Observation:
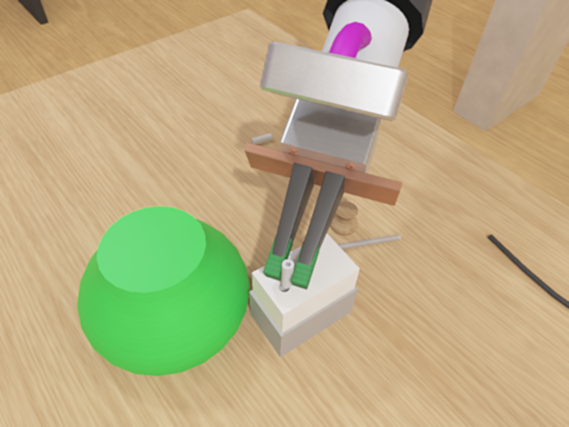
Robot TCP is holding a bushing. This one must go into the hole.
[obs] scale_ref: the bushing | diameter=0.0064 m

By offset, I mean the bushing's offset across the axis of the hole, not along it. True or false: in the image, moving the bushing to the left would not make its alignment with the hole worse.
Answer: True
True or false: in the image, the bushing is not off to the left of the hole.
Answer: True
